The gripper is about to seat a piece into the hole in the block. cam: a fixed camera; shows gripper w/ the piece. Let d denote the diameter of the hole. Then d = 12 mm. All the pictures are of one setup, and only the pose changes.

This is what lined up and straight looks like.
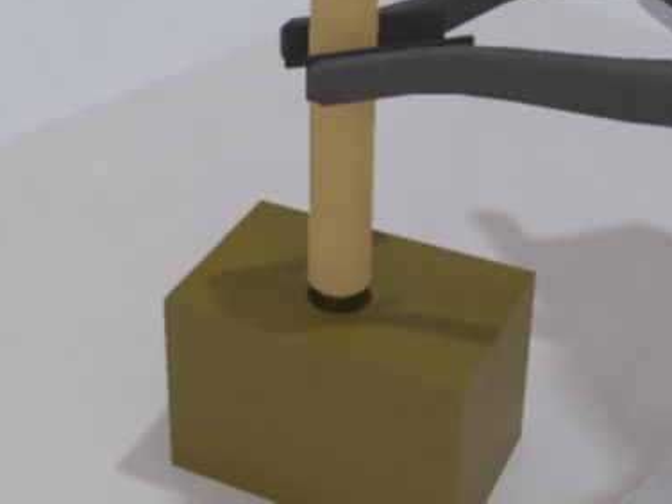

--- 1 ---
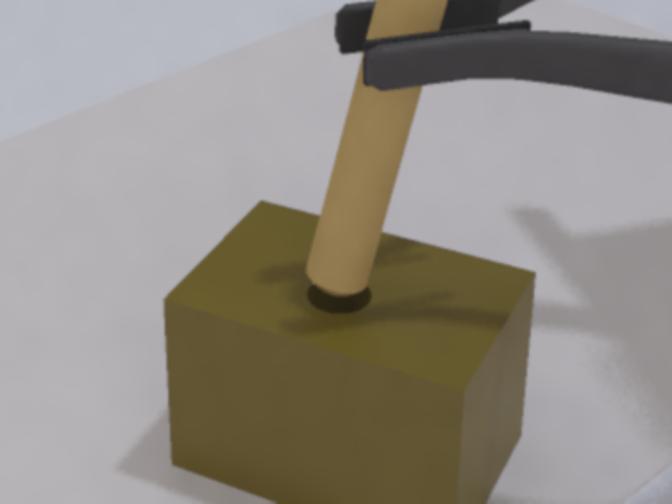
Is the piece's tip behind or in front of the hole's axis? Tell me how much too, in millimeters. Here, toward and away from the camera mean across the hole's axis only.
1.4 mm in front

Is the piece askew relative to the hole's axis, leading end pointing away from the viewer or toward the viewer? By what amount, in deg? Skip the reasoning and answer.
4 degrees toward
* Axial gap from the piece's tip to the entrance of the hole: 3.4 mm

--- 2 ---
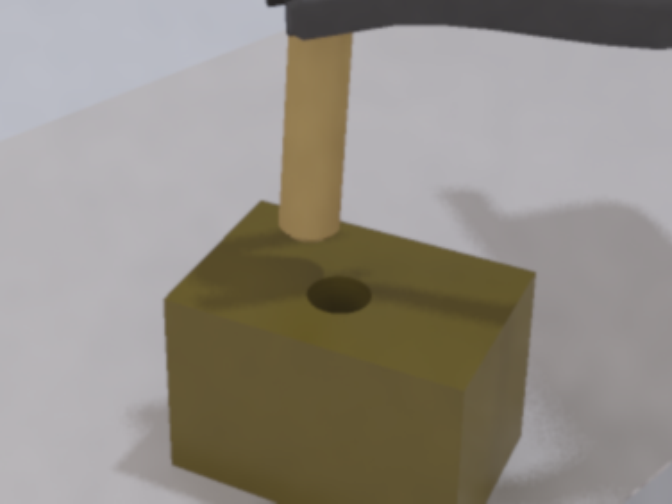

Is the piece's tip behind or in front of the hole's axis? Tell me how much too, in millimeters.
6.5 mm behind

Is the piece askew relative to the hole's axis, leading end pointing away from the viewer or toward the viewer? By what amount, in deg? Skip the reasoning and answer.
3 degrees toward
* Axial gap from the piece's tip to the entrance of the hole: 9.5 mm
